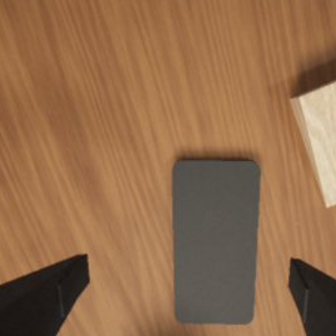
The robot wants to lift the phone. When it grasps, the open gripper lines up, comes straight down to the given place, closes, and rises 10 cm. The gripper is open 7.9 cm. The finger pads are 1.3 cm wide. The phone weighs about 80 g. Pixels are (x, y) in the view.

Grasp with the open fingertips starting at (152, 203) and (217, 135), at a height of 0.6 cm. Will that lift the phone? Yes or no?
No
